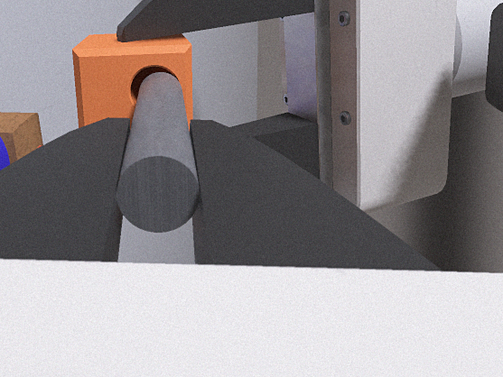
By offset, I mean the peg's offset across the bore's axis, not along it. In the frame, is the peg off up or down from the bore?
down

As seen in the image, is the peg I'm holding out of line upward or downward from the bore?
downward

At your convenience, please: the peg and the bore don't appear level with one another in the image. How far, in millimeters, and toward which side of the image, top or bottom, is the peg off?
Toward the bottom, 1 mm

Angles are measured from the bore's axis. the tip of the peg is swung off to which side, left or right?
right

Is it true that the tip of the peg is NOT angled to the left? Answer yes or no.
yes

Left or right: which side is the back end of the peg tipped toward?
Left

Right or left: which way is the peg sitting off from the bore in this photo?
right
